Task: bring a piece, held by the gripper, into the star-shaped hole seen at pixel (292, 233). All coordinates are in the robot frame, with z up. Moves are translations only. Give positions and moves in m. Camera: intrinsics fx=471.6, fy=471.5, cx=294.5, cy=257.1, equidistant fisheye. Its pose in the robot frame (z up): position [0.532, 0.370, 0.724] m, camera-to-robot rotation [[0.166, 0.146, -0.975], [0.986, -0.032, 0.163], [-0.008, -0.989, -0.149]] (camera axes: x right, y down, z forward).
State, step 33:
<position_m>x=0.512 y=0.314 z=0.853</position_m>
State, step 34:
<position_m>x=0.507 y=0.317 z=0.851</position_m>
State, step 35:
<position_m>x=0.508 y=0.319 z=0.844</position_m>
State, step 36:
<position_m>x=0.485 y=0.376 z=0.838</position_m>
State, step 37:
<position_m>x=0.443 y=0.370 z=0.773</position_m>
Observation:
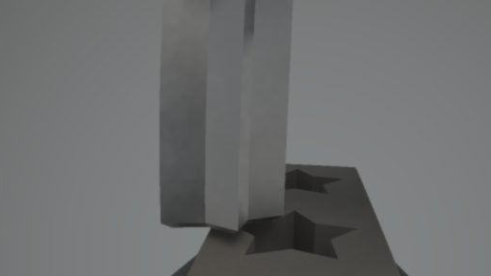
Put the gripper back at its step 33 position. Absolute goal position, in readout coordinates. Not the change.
x=0.512 y=0.314 z=0.853
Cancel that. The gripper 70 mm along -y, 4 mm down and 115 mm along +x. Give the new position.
x=0.558 y=0.300 z=0.769
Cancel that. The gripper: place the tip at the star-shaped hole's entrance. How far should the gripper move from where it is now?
x=0.004 y=0.015 z=-0.003
